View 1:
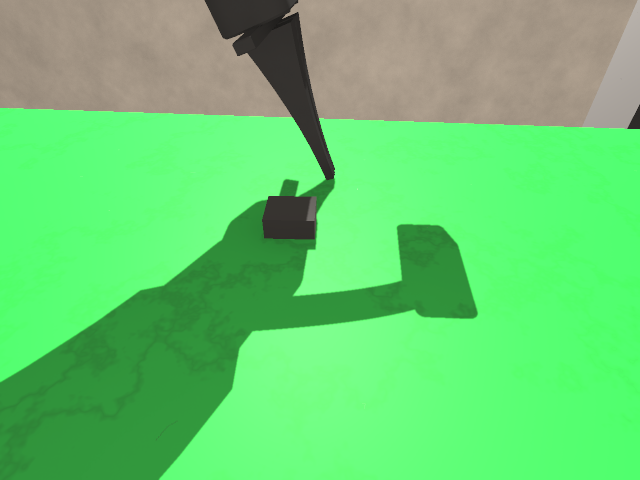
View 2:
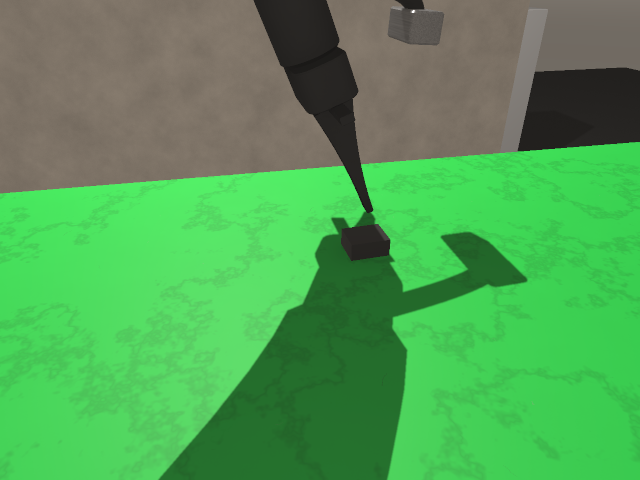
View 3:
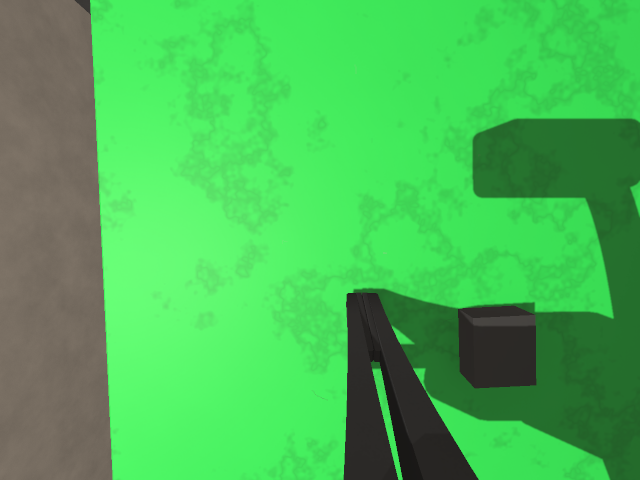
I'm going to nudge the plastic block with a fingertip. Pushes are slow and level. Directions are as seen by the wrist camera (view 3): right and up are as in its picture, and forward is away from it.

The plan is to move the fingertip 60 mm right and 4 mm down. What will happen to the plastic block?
It slides, and turns clockwise by about 40° (seen from above).

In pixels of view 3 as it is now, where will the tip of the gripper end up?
(492, 306)
